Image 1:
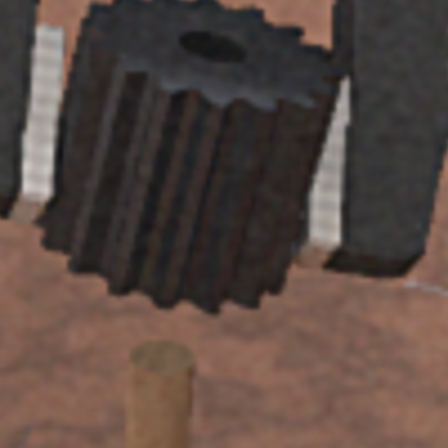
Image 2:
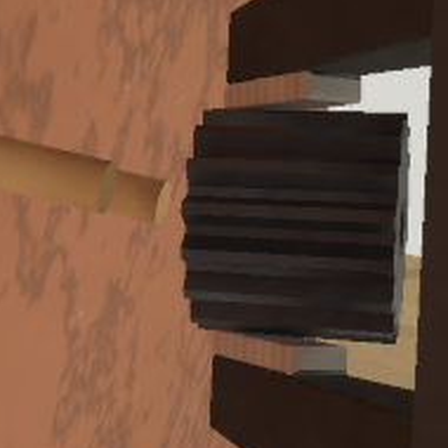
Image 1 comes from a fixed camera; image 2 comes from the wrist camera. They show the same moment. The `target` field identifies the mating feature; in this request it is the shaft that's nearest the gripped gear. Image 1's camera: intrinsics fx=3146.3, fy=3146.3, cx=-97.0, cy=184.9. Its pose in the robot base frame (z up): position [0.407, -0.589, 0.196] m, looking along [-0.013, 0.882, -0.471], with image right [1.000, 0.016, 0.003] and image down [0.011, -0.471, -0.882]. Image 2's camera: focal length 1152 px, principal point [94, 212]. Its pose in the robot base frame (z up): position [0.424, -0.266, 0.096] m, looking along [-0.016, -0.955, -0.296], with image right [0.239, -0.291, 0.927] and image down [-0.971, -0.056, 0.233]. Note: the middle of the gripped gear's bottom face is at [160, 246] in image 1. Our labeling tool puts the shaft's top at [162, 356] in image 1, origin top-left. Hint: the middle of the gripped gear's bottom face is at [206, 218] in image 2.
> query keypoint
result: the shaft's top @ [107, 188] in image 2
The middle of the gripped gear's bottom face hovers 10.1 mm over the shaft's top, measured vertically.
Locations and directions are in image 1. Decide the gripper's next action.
Tilt the gripped gear's rear end 11° left, pivoting on its leading end. Move the gripped gear 0.5 mm right. Then guide it straight on.
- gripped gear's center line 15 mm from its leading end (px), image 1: [204, 78]
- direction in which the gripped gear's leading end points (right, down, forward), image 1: [-0.19, 0.87, 0.45]
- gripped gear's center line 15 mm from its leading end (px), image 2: [370, 226]
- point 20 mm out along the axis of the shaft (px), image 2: [311, 238]
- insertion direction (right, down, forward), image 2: [-0.93, -0.23, 0.30]
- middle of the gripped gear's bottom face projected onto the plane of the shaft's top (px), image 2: [106, 193]
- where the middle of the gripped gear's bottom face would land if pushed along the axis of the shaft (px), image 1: [155, 356]

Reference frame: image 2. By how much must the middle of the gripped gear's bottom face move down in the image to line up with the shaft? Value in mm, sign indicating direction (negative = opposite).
-0.5

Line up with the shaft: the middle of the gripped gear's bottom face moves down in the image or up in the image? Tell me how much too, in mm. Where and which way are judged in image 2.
up, 0.5 mm

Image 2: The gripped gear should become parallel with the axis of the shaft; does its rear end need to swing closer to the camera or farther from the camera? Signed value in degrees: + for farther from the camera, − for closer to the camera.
1
